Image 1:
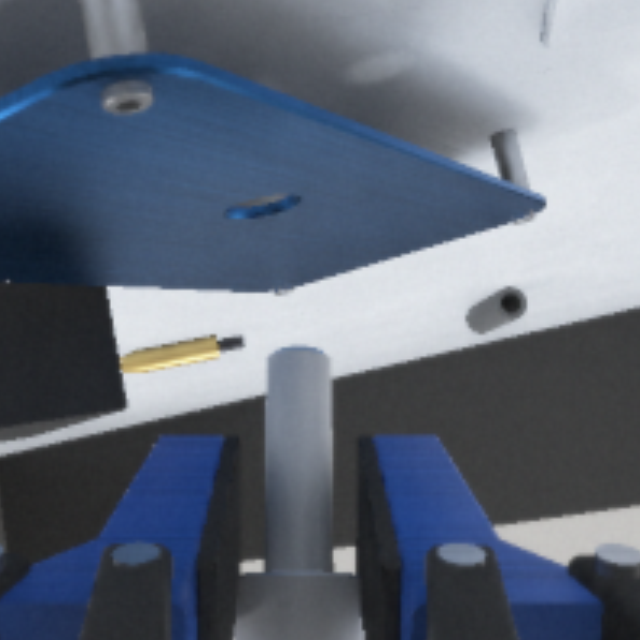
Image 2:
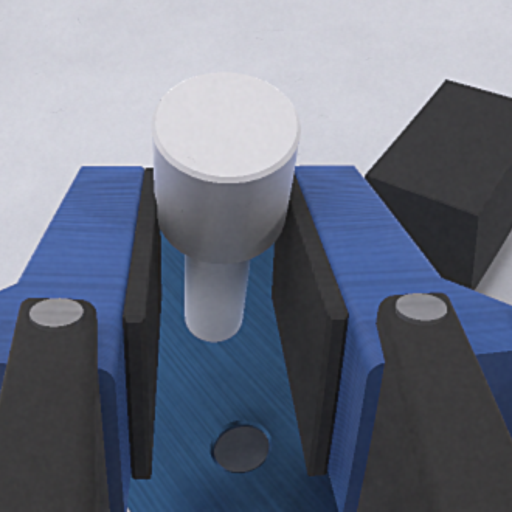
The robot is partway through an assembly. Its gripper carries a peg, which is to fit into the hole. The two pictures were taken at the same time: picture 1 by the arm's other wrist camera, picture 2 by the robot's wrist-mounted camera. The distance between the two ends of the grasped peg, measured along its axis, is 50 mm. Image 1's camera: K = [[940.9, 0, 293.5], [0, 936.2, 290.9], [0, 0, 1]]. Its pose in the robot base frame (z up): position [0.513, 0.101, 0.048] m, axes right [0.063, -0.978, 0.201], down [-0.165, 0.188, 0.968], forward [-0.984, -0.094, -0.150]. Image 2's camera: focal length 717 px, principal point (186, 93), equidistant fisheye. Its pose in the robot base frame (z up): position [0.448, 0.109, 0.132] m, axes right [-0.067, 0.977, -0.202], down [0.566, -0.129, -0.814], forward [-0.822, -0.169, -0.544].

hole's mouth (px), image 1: (262, 207)
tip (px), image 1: (298, 353)
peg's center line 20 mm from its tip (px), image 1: (298, 487)
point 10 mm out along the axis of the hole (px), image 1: (276, 277)
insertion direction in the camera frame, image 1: [-0.20, -0.97, 0.15]
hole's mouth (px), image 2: (240, 446)
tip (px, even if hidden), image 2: (213, 318)
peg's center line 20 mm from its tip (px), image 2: (217, 257)
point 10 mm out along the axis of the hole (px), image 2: (232, 419)
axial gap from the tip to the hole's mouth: 19.5 mm
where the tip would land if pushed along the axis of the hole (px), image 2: (231, 379)
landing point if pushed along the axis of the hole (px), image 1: (273, 229)

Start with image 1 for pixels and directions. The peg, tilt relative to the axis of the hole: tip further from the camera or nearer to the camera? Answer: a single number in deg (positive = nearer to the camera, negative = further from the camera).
-12

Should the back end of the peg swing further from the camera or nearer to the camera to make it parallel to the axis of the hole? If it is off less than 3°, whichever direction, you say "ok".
further

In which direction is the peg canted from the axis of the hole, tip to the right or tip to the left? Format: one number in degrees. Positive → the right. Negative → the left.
11

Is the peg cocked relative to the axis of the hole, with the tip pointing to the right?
yes

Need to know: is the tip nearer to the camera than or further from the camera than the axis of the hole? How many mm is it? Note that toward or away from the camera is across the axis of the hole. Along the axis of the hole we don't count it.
further, 14.9 mm

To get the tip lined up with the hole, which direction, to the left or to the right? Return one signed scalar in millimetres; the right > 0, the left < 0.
-0.9

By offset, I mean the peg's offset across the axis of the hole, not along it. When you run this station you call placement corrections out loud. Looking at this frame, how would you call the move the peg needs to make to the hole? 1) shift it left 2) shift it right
1
